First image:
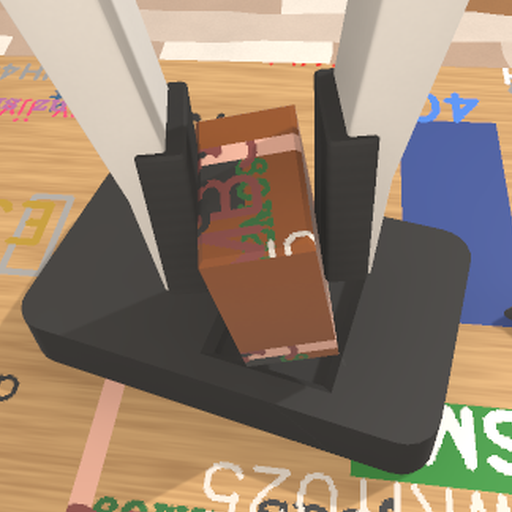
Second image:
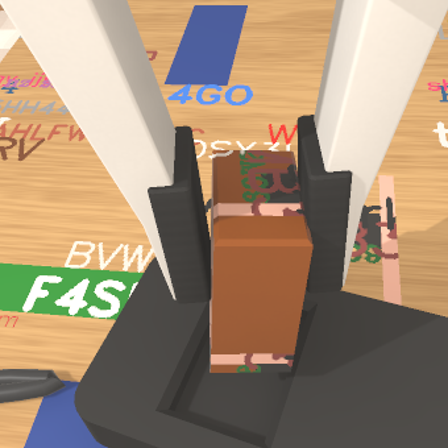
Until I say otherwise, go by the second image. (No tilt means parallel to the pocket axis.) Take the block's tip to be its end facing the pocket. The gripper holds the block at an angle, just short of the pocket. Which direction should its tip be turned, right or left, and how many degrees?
Right, 8 degrees

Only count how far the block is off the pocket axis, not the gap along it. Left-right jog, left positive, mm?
2.2 mm

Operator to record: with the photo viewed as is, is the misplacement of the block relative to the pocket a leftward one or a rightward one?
Rightward

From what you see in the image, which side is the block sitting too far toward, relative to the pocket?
The right

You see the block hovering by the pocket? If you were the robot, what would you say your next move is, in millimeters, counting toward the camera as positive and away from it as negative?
+4.3 mm

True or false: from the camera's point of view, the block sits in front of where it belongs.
False

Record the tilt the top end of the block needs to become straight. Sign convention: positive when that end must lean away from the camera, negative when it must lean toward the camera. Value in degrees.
-6°

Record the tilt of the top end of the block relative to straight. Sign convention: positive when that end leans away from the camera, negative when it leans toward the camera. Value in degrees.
6°

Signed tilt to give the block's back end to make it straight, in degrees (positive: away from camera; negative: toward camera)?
-6°

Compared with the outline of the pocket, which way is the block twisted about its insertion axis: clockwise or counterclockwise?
It's twisted counterclockwise.
